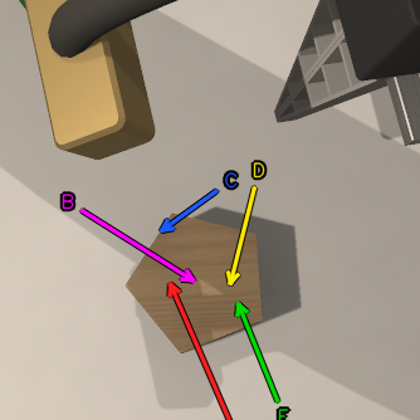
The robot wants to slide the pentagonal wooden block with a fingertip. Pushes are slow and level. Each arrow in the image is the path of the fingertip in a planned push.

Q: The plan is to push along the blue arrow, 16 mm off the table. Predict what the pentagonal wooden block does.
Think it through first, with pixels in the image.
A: The push goes from (216, 191) to (162, 230).
In the image, it goes mostly left.
The center of mass is at (200, 283).
The push's line passes above the center of mass.
Pushing left, above the center of mass, turns it counterclockwise.
Answer: It slides, and turns counterclockwise by about 20° (seen from above).
